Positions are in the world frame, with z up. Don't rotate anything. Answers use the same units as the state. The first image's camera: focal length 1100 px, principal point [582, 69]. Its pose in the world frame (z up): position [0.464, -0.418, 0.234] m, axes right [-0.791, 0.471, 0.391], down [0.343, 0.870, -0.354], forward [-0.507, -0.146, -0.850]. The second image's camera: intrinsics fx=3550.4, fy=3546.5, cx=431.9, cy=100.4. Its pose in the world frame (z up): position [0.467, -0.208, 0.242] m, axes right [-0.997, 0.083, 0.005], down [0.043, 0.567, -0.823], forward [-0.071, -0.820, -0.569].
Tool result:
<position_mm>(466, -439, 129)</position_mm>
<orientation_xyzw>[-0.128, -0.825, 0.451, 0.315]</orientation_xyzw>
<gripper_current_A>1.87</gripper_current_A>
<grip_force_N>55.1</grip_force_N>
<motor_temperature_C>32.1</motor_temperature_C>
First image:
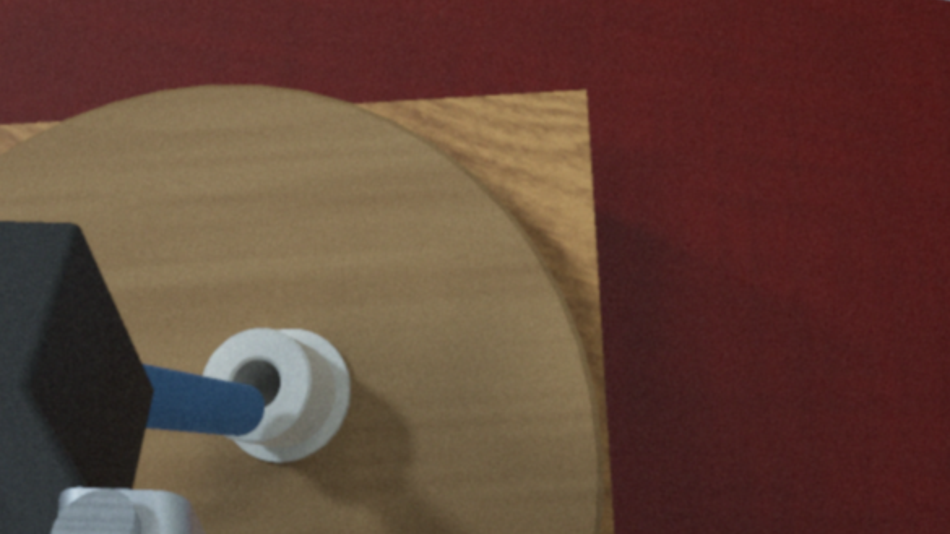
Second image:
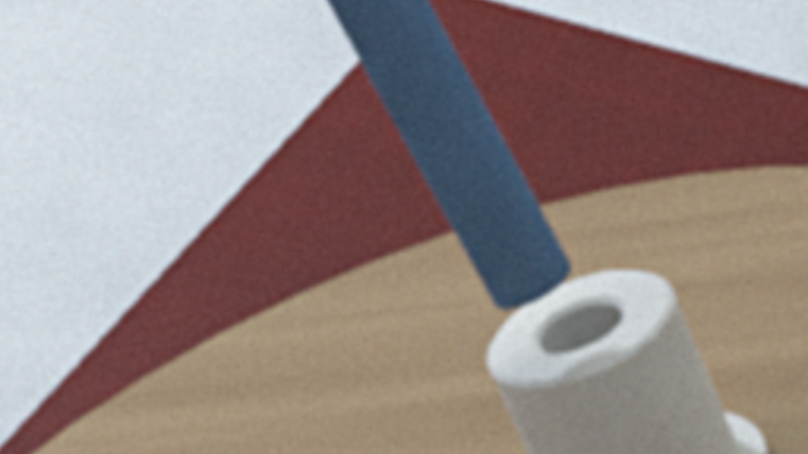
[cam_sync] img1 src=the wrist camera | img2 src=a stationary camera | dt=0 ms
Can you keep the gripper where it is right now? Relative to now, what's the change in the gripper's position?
(0, 0, 0)
